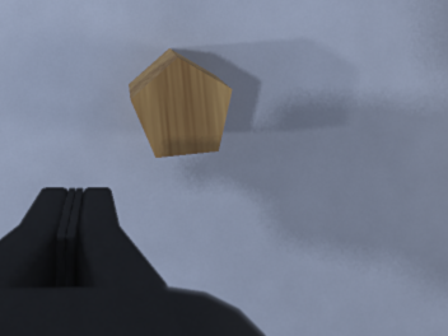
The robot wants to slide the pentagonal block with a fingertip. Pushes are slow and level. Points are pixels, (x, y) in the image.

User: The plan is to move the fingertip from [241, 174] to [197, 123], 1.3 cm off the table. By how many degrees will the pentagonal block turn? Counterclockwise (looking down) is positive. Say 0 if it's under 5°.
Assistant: 0
